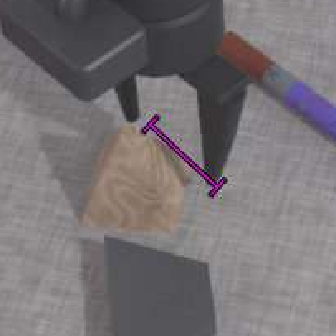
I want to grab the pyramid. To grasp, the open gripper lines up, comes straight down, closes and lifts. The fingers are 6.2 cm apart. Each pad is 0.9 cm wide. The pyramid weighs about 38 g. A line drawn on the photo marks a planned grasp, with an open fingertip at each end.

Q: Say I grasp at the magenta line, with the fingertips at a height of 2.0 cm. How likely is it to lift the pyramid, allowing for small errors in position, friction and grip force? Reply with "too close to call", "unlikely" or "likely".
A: unlikely
